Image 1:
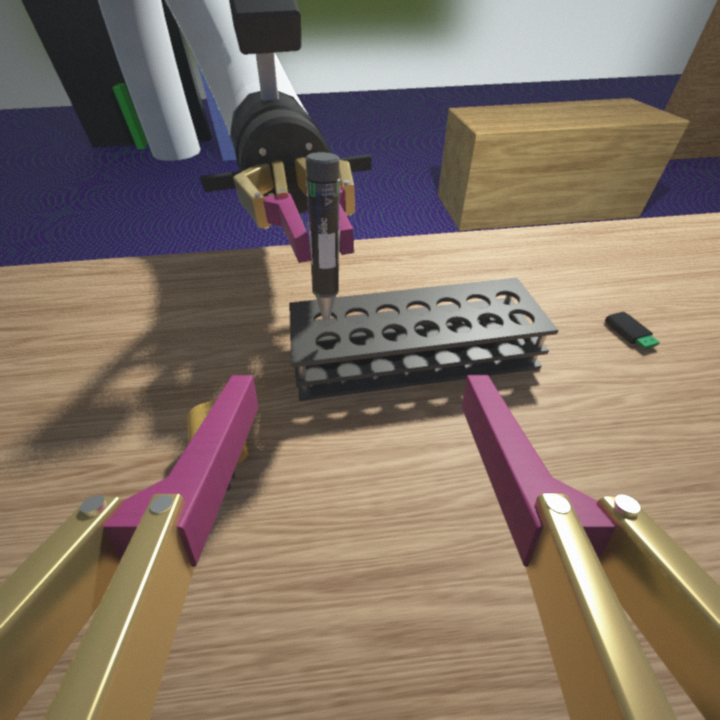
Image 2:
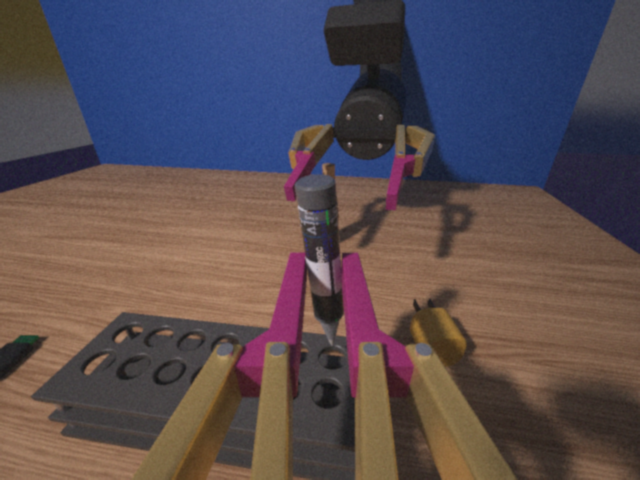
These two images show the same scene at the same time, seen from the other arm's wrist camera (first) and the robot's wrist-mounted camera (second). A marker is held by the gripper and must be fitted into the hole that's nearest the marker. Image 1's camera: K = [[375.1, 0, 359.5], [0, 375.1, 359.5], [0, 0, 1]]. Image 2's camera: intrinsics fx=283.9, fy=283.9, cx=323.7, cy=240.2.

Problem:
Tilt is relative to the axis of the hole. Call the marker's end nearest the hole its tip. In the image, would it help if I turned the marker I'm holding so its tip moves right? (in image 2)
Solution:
No
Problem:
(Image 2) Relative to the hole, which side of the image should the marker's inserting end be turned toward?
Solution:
Left
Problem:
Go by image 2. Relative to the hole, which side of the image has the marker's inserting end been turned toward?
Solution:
Right
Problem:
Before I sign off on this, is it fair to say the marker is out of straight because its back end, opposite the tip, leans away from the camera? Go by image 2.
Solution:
No
